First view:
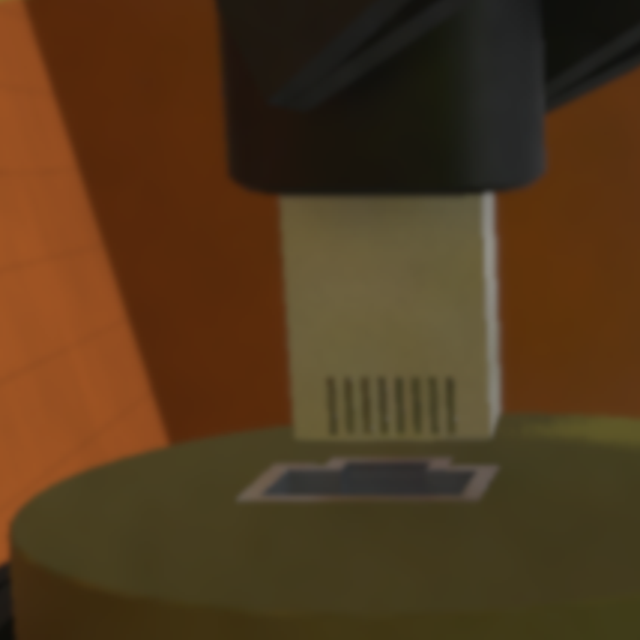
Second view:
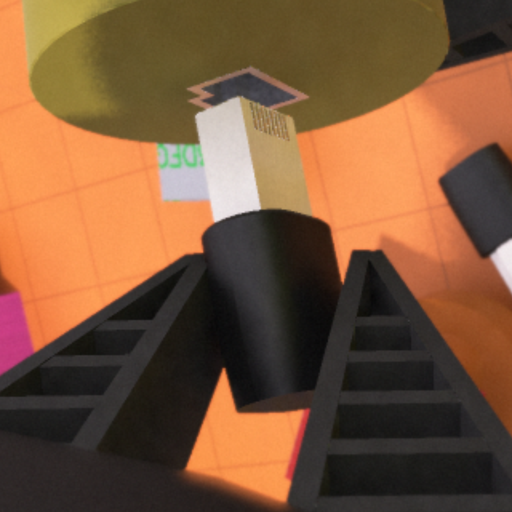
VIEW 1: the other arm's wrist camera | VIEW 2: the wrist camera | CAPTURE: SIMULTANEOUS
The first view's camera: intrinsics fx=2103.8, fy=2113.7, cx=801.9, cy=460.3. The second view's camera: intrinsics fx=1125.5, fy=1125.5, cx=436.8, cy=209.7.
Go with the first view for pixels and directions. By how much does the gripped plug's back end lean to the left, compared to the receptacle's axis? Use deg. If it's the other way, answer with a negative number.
1
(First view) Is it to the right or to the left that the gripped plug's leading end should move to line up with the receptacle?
Left
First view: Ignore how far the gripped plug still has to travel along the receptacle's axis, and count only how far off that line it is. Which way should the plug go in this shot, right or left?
It should go left.
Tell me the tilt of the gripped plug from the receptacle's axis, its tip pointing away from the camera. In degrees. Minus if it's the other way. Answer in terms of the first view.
4
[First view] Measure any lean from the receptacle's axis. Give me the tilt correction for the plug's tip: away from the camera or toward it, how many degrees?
Toward the camera, 4°
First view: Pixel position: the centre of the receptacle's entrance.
(372, 482)
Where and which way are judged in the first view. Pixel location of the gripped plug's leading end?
(400, 427)
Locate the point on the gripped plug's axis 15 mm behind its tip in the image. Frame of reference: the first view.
(388, 182)
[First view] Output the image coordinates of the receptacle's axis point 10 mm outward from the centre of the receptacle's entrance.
(365, 321)
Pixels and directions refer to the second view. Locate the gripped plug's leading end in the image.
(244, 114)
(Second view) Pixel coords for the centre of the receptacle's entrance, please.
(250, 92)
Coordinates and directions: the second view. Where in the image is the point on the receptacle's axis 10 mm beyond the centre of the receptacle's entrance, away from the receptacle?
(260, 167)
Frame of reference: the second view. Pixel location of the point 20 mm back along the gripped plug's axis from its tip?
(274, 268)
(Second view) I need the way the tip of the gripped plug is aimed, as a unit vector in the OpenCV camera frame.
[-0.22, -0.94, 0.27]
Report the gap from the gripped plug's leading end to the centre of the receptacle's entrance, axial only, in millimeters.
3.4
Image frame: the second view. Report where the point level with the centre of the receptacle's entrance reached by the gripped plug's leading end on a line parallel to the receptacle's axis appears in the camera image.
(241, 89)
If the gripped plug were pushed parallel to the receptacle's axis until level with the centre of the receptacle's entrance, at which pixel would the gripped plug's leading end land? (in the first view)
(402, 482)
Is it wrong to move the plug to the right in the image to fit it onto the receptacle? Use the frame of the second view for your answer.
No
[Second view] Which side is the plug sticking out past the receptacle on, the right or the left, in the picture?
left
